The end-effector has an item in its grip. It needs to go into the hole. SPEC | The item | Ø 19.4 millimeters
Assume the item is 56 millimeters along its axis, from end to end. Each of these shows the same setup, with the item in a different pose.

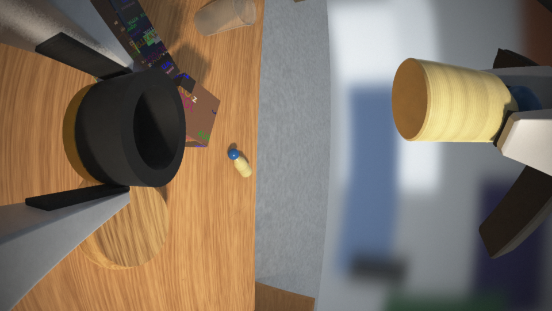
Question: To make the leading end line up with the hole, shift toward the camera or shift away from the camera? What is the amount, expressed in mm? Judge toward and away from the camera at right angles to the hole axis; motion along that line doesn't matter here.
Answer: Away, 0.9 mm
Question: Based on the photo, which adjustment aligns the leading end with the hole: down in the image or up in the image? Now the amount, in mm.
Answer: Down, 5.3 mm
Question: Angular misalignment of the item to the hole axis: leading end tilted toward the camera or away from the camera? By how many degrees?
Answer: 0°
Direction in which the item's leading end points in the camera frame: [-1.00, 0.01, 0.09]
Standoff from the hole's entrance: 60.3 mm

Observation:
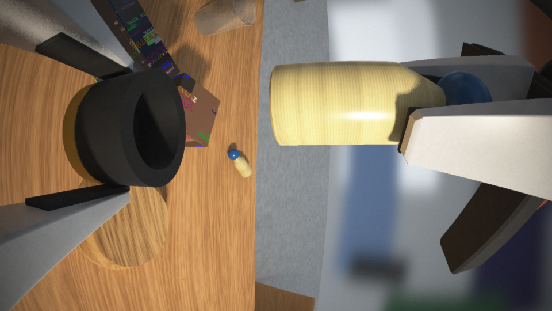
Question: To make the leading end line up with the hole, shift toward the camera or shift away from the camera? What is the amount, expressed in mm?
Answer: Toward, 4.6 mm
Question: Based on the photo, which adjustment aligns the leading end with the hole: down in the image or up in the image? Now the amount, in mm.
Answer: Down, 3.7 mm
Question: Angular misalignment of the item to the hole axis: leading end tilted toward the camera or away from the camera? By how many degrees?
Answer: Away, 8°
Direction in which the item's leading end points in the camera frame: [-0.97, 0.01, 0.23]
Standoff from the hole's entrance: 30.2 mm

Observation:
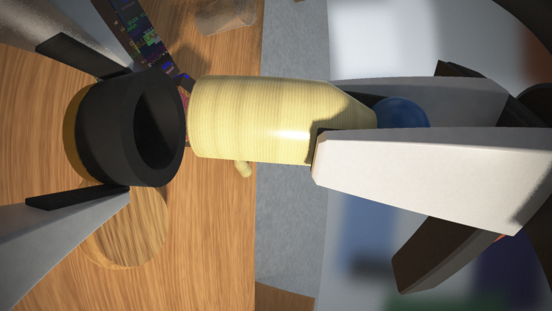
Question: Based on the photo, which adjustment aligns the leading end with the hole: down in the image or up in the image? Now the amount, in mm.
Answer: Down, 2.1 mm
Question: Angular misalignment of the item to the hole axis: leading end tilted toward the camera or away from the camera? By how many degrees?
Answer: Toward, 3°
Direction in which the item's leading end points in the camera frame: [-1.00, -0.08, 0.02]
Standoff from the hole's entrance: 12.3 mm

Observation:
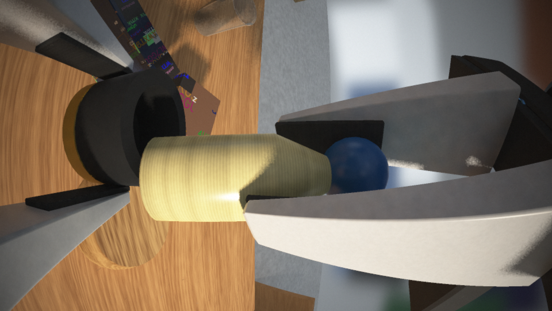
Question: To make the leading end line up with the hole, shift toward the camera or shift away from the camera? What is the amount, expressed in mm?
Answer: Away, 4.6 mm
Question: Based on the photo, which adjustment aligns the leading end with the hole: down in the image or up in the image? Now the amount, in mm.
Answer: Up, 12.5 mm
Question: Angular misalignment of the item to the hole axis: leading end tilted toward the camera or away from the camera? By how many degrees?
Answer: Toward, 11°
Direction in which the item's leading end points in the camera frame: [-0.99, 0.03, -0.11]
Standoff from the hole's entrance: 1.9 mm

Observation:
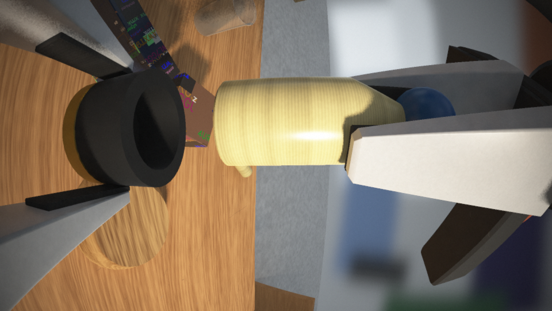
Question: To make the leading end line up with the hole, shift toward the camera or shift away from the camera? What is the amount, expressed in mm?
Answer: 0.0 mm
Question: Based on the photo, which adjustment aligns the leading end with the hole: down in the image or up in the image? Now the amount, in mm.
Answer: 0.0 mm
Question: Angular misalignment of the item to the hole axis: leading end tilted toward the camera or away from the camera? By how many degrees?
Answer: 0°
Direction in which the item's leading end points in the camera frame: [-1.00, 0.01, 0.09]
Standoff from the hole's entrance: 18.4 mm

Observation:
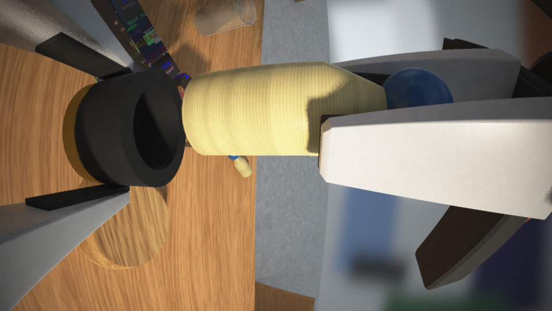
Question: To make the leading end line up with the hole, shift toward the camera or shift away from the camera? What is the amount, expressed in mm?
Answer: Toward, 0.6 mm
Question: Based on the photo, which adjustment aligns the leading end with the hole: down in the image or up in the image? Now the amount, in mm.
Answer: Down, 2.4 mm
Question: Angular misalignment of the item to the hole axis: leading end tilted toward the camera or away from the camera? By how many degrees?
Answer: Away, 9°
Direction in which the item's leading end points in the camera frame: [-0.97, 0.00, 0.23]
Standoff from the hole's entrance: 12.7 mm
